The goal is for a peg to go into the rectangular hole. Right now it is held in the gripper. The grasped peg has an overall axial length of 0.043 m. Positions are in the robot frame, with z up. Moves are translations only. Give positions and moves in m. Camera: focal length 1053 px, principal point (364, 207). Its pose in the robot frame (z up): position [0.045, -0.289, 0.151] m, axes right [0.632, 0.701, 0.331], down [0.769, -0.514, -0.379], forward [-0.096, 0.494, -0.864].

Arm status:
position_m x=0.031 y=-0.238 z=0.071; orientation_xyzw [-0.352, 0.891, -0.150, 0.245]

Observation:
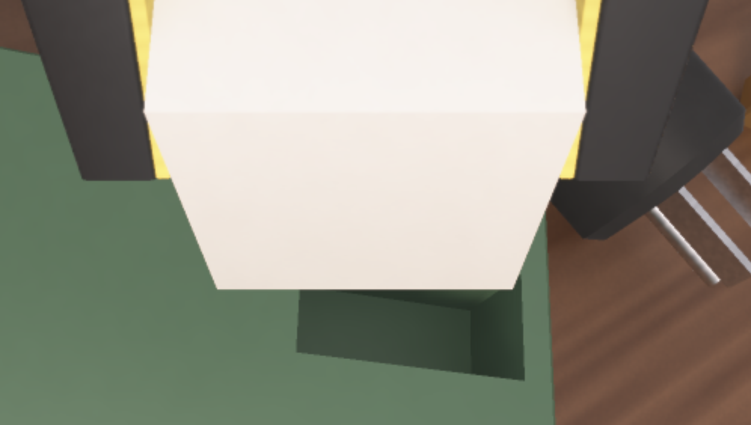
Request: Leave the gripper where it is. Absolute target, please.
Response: x=0.031 y=-0.238 z=0.071
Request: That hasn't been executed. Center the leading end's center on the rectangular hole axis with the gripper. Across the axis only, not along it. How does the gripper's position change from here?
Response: x=0.012 y=0.011 z=0.000
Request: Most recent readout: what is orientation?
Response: [-0.352, 0.891, -0.150, 0.245]
